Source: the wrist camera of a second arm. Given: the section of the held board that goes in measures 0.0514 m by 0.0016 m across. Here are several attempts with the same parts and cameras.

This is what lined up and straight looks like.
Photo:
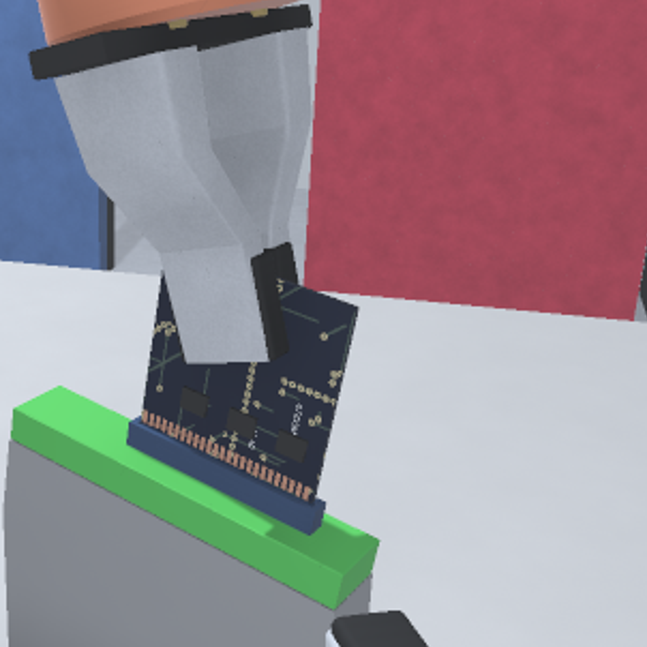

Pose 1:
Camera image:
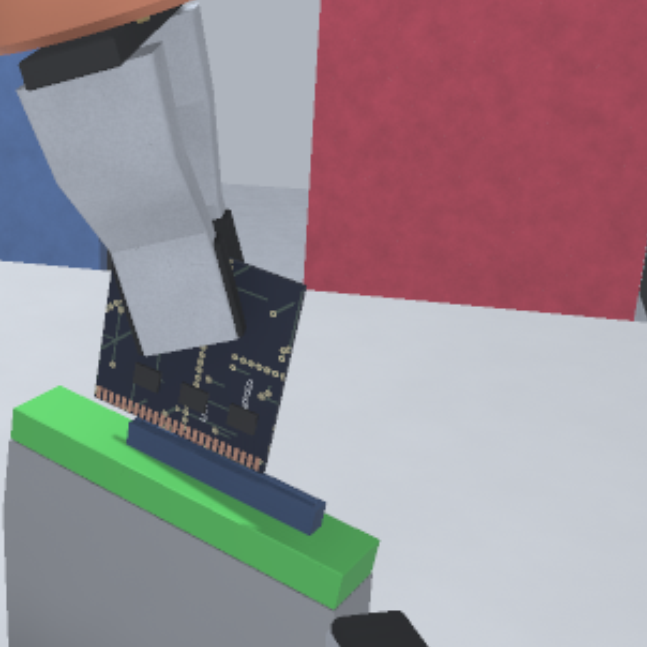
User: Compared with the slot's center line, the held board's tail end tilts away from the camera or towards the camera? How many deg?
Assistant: Towards, 2 degrees
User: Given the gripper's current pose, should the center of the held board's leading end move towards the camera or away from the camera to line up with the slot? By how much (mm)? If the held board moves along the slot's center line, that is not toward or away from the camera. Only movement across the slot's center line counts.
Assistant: Towards, 7.8 mm
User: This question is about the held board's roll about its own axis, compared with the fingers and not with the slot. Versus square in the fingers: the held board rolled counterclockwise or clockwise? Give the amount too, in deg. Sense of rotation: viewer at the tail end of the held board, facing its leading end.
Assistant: Clockwise, 22 degrees
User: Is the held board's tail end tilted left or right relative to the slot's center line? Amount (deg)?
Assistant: Right, 1 degree
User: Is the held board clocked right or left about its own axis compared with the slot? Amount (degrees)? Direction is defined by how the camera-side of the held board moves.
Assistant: Right, 4 degrees

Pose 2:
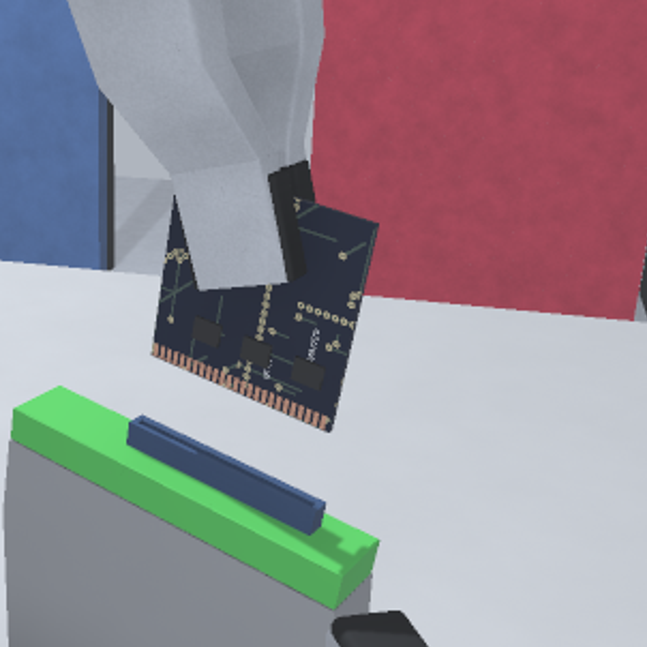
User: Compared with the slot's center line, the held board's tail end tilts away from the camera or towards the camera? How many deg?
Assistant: 0 degrees
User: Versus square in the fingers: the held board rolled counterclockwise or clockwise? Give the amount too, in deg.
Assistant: Clockwise, 3 degrees
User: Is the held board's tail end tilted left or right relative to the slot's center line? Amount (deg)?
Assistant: 0 degrees
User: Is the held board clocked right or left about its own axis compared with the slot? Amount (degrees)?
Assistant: 0 degrees

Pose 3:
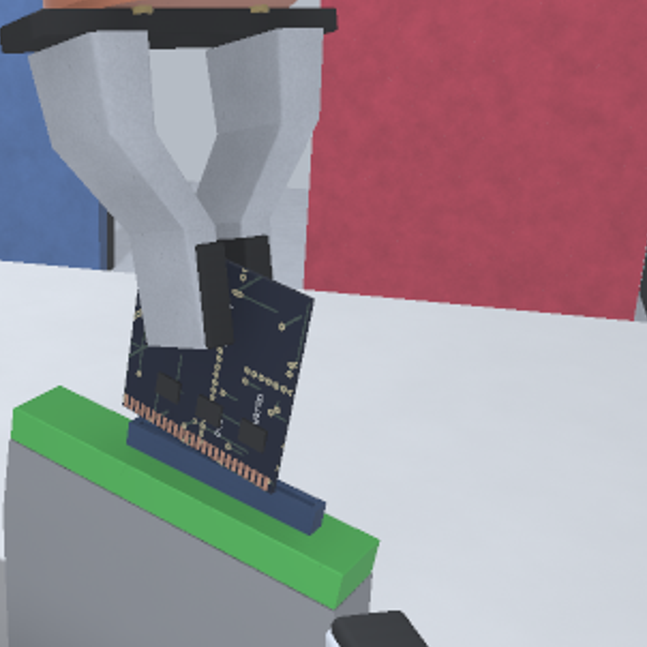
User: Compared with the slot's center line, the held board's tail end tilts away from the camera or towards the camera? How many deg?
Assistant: 0 degrees
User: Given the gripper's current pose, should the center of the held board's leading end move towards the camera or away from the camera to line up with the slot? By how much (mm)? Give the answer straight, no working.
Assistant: Towards, 3.5 mm
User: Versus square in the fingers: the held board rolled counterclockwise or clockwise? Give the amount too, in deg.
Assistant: Counterclockwise, 11 degrees
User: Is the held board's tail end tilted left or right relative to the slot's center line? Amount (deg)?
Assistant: 0 degrees
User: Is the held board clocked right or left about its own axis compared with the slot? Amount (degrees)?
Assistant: Left, 8 degrees

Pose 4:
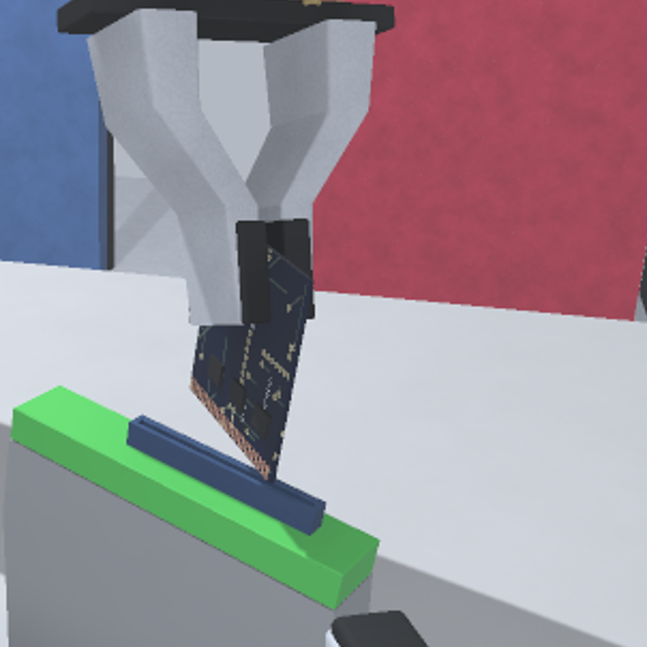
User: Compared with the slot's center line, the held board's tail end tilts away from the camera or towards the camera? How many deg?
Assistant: Away, 3 degrees
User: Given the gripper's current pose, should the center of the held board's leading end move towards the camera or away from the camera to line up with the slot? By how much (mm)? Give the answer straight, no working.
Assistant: Towards, 8.0 mm
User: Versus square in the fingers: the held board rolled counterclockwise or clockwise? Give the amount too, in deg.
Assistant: Clockwise, 8 degrees
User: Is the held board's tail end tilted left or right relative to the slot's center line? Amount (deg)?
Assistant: Left, 1 degree
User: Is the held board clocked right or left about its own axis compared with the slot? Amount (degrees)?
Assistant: Left, 35 degrees
